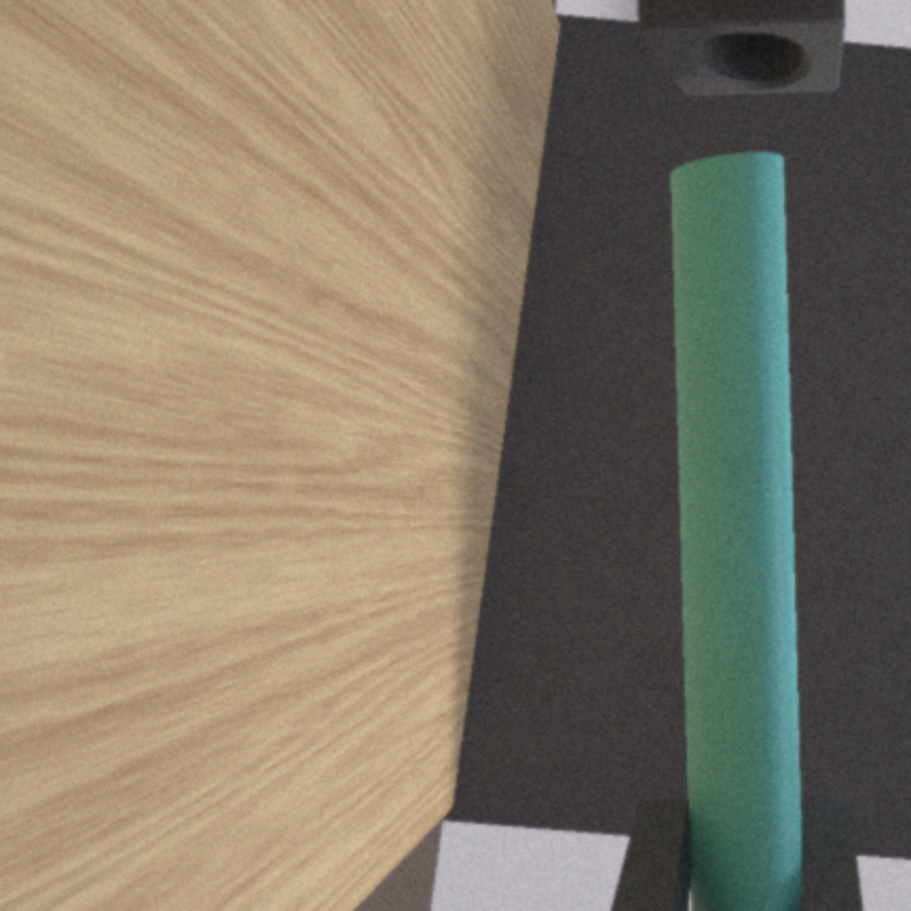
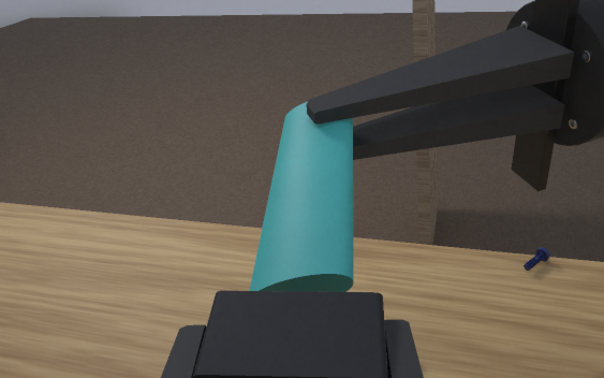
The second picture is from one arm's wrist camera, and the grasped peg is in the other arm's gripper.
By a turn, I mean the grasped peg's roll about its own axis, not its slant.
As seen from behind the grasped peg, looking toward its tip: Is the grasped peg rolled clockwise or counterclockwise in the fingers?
Clockwise
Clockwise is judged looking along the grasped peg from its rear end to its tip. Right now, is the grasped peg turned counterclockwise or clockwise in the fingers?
Clockwise
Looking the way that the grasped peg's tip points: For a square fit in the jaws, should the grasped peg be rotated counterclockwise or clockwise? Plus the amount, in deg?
Counterclockwise, 18.6°
